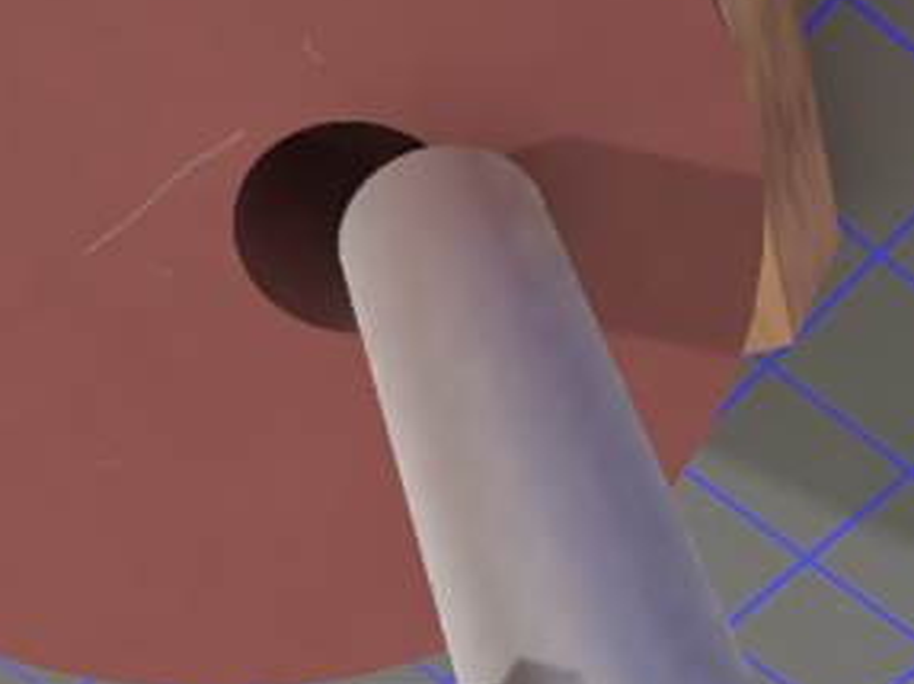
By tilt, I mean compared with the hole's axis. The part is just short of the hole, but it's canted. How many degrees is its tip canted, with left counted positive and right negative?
+10°
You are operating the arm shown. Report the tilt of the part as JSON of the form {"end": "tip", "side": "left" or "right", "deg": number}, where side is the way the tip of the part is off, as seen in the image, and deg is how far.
{"end": "tip", "side": "left", "deg": 10}
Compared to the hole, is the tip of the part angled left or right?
Left.
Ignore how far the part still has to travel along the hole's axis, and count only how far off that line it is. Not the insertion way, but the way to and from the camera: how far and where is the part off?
3.4 mm too close to the camera
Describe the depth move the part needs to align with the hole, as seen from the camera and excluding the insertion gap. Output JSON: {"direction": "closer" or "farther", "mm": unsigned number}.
{"direction": "farther", "mm": 3.4}
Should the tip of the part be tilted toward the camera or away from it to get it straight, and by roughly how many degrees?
Away from the camera, 2°
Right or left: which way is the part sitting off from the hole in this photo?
right
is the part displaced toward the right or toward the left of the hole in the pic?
toward the right
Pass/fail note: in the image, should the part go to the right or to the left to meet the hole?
To the left
